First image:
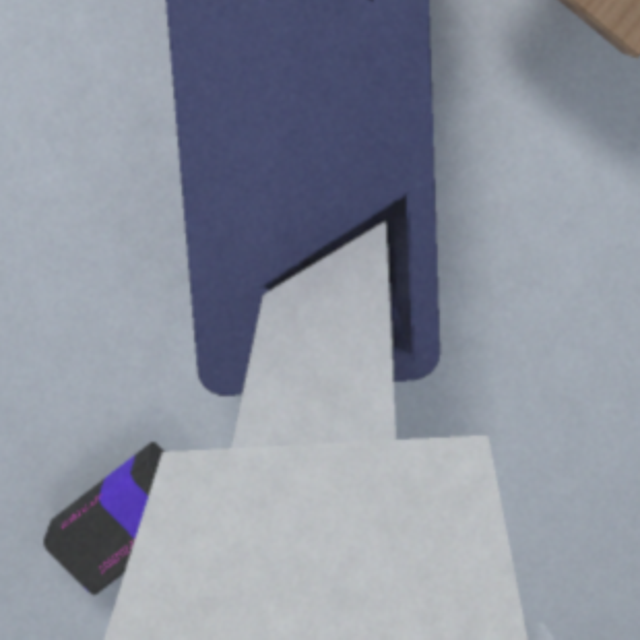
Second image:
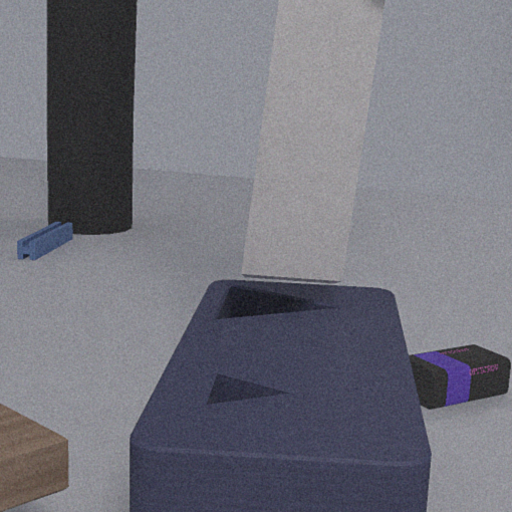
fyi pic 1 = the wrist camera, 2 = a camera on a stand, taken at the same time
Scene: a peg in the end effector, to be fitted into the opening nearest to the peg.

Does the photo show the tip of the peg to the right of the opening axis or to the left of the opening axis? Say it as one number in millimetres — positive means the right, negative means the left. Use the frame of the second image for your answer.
4

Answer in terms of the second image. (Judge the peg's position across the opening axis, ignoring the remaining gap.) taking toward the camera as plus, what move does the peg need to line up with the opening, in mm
-2 mm

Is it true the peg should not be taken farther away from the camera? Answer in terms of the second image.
No

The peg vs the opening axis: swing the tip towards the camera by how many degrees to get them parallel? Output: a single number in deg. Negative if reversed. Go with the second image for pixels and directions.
-6

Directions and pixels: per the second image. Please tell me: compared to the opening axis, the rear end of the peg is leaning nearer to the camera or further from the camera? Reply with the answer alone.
further

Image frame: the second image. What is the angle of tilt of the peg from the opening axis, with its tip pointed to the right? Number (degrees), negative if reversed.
-6

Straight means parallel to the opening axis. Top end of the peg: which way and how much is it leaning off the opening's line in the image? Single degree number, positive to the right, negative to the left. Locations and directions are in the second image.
6°
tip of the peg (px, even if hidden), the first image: [347, 288]
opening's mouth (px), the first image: [361, 281]
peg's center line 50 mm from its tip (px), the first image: [342, 416]
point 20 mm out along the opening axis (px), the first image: [369, 312]
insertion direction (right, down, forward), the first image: [-0.10, -0.20, 0.97]
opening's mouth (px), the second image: [262, 302]
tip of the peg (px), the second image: [276, 275]
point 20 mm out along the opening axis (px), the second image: [265, 234]
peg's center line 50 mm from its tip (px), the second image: [302, 99]
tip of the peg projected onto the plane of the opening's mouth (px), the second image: [275, 304]
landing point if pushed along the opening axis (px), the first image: [344, 276]

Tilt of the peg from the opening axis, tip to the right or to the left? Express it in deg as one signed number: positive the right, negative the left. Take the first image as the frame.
6

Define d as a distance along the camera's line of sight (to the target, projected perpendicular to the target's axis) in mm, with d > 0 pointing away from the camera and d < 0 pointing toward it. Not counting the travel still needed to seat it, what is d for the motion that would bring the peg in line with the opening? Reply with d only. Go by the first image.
2

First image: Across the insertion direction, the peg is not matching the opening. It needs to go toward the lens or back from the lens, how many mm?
Back from the lens, 2 mm.
